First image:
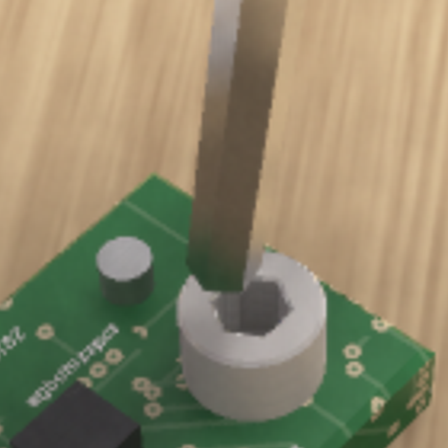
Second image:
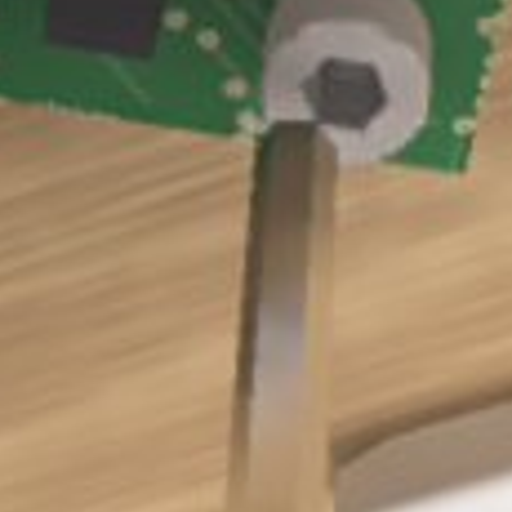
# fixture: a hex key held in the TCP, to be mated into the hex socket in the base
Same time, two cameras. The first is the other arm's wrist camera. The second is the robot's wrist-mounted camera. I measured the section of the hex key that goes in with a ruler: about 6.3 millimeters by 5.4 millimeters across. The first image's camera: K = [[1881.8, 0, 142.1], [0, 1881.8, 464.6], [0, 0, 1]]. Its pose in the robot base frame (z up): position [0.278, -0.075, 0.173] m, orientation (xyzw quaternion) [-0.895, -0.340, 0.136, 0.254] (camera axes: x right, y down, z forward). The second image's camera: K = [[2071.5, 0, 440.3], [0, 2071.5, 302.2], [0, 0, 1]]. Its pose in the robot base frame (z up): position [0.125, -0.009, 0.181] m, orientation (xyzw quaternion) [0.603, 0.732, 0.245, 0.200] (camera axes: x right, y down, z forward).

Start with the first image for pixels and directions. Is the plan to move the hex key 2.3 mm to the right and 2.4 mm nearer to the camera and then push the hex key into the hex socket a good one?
Not yet. That move goes the wrong way. Swing the hex key's back end 6.6 degrees to the left and 3.6 degrees further from the camera, pivoting on its tip. Turn it 11.0 degrees clockwise, as seen from its back end. Move the hex key 2.3 mm to the right and 2.4 mm further from the camera. Then slide it straight in.

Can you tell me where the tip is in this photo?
(222,268)

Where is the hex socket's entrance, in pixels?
(251,304)

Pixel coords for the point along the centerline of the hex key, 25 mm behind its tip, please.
(251,64)

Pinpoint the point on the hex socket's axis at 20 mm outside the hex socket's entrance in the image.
(245,147)

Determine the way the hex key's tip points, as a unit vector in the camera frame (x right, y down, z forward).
[-0.05, 0.50, 0.87]

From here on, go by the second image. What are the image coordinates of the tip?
(296,146)

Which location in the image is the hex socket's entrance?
(344,96)

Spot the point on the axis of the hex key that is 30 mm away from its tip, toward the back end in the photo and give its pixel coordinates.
(278,448)

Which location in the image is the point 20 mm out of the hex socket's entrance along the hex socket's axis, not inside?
(334,244)

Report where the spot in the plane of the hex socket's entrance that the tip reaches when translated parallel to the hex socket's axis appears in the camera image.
(302,89)

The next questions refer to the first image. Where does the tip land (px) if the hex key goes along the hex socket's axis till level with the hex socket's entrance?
(226,327)

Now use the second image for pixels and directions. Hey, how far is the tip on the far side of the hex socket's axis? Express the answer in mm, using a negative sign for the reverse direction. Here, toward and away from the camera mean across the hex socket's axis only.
-0.3

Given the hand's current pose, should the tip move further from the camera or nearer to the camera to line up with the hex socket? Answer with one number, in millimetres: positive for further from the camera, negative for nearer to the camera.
0.3

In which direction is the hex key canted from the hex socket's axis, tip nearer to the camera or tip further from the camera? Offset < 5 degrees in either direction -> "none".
Nearer

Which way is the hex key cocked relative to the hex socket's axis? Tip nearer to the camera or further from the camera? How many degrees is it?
Nearer, 7.4 degrees
